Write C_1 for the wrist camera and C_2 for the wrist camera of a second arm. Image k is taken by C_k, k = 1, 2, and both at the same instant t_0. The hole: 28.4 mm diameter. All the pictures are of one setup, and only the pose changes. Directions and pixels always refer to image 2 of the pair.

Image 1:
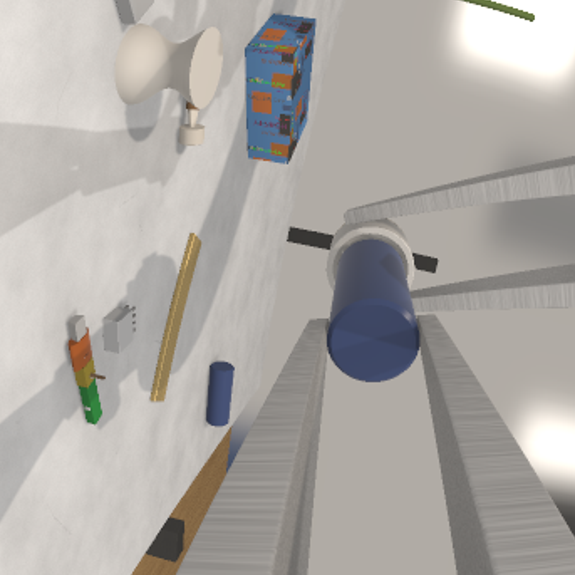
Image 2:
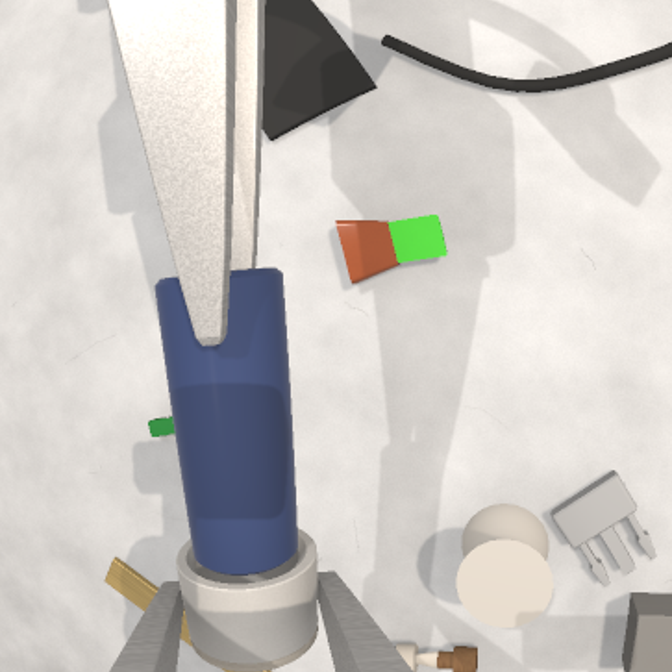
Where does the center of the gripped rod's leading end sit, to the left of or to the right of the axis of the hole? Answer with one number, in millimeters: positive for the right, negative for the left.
0
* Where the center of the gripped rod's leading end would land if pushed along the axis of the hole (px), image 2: [246, 550]

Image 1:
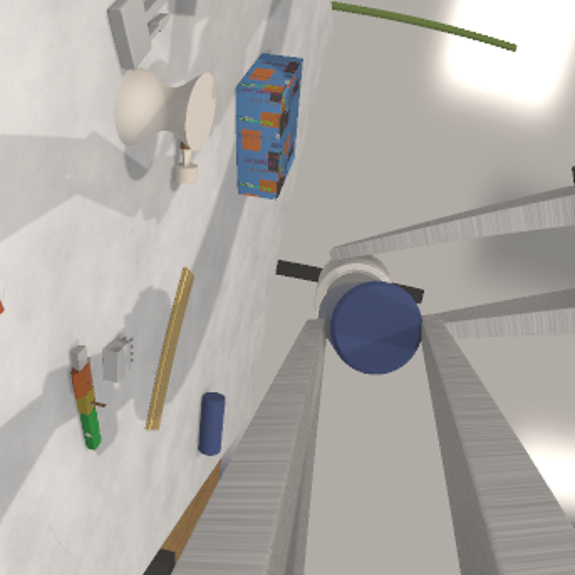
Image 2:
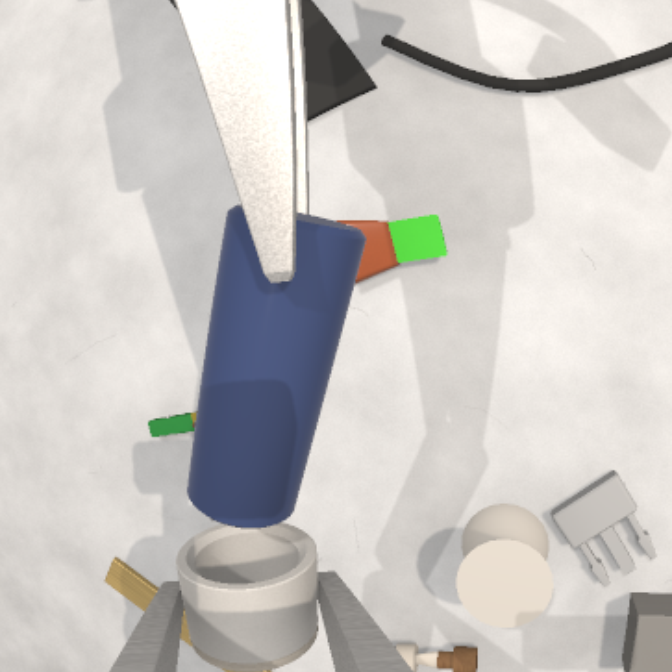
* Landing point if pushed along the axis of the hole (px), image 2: [245, 546]

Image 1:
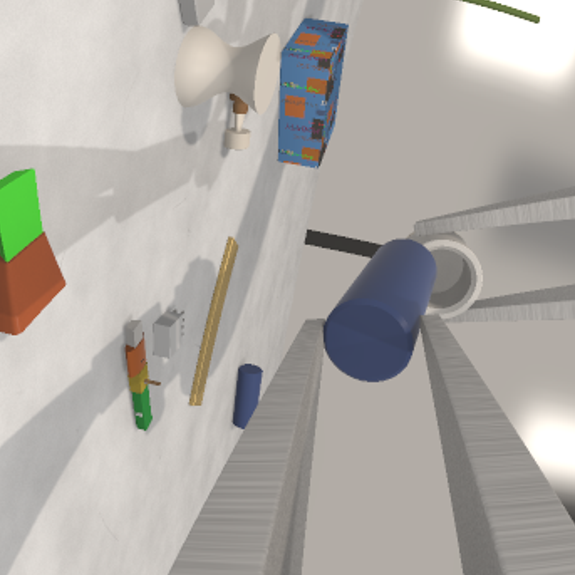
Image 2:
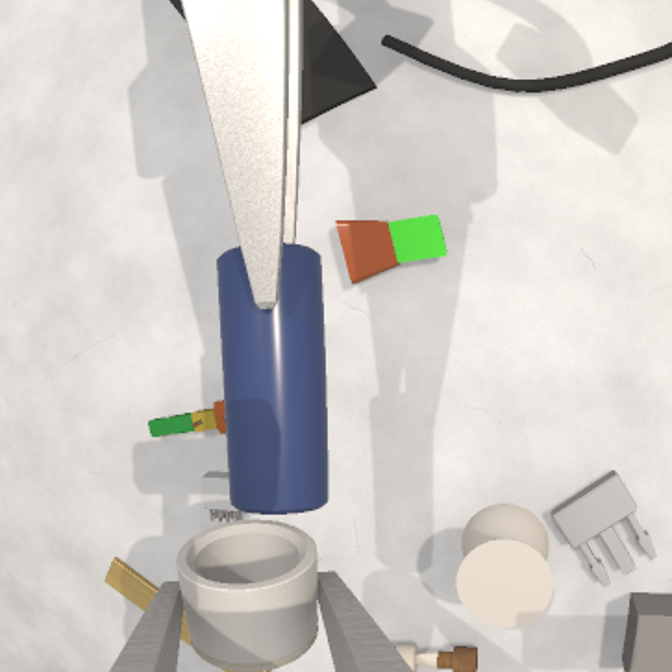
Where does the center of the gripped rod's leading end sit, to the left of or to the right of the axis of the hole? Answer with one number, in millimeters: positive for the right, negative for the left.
10
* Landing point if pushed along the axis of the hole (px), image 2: [280, 522]
